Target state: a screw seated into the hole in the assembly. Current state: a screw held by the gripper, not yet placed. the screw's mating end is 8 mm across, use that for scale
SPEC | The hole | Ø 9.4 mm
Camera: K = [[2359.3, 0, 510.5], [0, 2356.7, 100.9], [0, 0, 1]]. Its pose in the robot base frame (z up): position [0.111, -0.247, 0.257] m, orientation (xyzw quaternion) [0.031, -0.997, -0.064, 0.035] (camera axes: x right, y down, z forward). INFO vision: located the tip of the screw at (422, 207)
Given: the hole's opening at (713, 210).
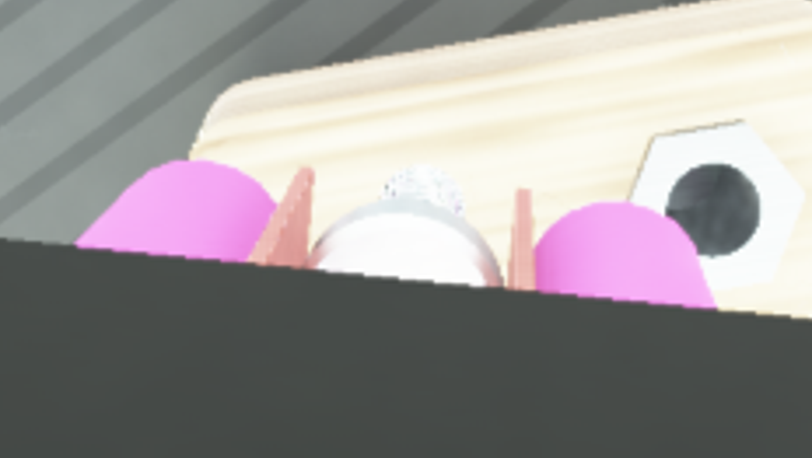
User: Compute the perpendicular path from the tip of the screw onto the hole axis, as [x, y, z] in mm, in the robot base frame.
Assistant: [-28.8, 1.6, 0.0]
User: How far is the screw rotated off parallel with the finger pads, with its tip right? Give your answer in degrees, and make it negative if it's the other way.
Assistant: 0
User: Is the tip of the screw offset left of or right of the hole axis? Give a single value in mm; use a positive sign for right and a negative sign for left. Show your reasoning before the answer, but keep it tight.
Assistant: Tip at (422, 207), hole at (713, 210)
Gap along the axis ≈ 16.2 mm
Pushed straight in, it lands at (417, 178)
Its miss has a component of 296.4 px left
Scale that way ≈ 10.35 px/mm
Offset = 296.4 / 10.35 = 28.6 mm
Answer: -28.6
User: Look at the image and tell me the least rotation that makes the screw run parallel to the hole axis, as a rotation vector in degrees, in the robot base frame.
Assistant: [0, -4, 0]
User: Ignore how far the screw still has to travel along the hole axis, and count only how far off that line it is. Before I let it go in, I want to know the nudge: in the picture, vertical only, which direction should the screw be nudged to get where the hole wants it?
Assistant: Down
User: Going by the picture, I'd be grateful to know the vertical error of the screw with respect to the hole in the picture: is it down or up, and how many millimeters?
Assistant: Up, 3.4 mm
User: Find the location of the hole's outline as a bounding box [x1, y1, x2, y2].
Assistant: [665, 162, 761, 257]
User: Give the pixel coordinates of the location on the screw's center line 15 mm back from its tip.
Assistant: (415, 239)
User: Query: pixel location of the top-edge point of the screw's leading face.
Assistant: (421, 165)
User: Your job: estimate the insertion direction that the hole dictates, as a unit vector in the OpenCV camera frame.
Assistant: [-0.07, -0.13, 0.99]
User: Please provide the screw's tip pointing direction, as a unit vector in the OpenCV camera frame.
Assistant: [0.00, -0.13, 0.99]
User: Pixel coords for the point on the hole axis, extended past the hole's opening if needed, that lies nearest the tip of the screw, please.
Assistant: (740, 241)
